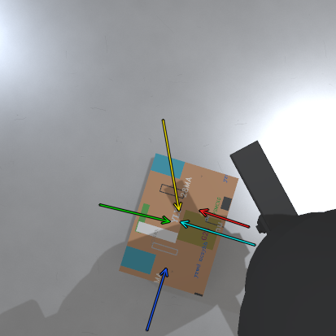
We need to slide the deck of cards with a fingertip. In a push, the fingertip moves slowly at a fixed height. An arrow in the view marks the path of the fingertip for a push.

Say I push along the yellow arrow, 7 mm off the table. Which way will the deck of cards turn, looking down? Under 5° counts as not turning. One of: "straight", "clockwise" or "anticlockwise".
straight
